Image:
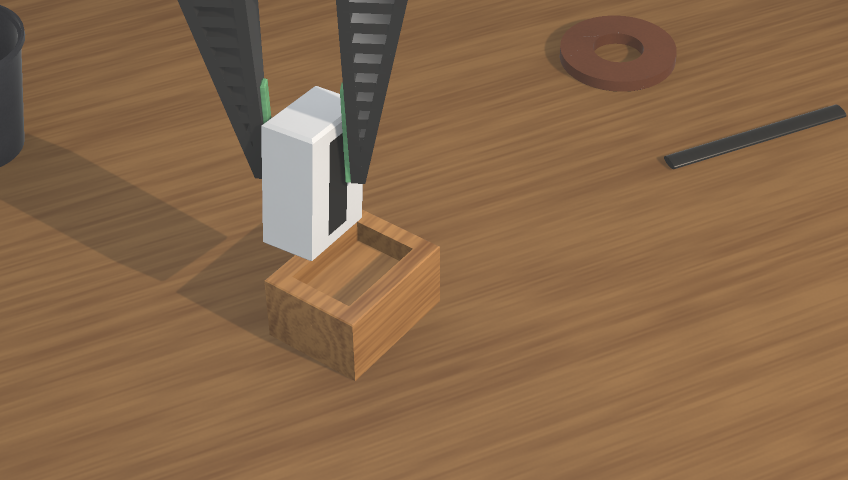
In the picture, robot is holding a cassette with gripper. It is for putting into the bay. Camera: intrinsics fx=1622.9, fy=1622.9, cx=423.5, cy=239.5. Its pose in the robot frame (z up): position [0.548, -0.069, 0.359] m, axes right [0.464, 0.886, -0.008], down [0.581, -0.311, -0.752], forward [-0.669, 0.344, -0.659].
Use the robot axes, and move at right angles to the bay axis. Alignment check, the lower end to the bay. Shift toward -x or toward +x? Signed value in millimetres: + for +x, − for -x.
5.9
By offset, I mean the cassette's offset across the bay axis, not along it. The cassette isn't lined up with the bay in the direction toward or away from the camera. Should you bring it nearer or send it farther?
Nearer
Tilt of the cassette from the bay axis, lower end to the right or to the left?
Left
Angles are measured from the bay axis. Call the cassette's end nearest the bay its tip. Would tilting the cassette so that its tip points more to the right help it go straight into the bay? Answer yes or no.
yes
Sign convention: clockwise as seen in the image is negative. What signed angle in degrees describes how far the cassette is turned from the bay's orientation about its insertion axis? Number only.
5.7
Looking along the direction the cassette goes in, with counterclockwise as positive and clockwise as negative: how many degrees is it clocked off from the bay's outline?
5.7°
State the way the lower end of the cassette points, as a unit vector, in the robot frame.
[0.07, -0.09, -0.99]
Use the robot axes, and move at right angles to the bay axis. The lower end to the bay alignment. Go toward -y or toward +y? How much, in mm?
+y, 10.2 mm
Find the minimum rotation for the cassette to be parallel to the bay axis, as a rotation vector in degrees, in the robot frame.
[5, 4, 0]
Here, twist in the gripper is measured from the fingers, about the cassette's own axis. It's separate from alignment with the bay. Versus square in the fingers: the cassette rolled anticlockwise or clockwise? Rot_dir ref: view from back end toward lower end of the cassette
Clockwise
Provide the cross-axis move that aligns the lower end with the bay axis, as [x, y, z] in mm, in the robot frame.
[5.9, 10.2, 0.0]
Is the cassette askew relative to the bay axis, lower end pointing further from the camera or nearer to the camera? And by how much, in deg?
Nearer, 5.7°
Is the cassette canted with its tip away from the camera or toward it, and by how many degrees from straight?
Tip toward the camera, 5.7°
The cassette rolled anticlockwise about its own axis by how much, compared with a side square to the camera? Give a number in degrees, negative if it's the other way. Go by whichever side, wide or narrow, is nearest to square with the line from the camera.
-33.6
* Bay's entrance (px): (353, 262)
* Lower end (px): (313, 232)
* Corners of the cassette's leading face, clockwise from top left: (267, 244), (314, 204), (357, 220), (310, 261)
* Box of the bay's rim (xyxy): [292, 221, 413, 306]
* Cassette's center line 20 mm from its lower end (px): (313, 177)
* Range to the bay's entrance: 50.2 cm
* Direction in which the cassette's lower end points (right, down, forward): [-0.04, 0.82, 0.58]
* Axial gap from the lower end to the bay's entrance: 12.1 mm
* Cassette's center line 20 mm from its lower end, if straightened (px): (309, 181)
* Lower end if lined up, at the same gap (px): (351, 233)
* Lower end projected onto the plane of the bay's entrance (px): (315, 261)
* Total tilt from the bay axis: 6.7°
